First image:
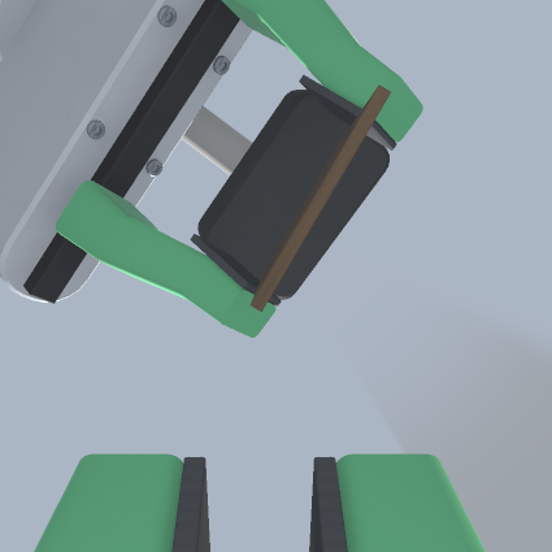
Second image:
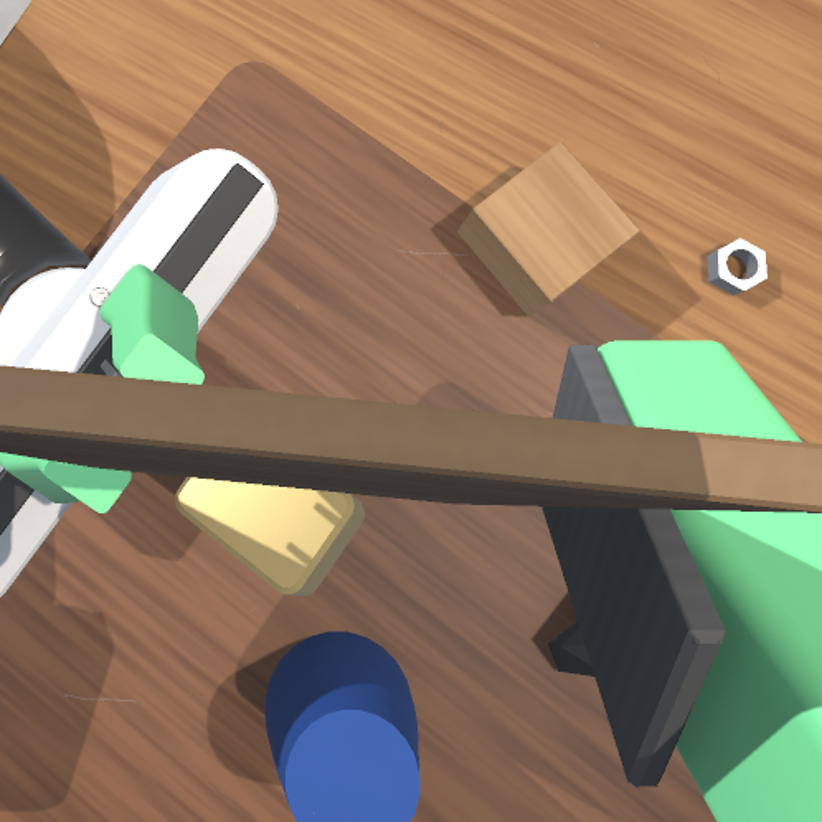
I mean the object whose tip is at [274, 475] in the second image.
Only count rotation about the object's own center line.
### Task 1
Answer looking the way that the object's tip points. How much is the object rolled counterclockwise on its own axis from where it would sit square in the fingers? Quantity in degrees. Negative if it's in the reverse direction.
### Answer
-6
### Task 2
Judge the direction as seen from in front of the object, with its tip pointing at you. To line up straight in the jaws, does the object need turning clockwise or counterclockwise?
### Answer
clockwise
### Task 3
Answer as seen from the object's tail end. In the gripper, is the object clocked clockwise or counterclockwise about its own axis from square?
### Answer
clockwise
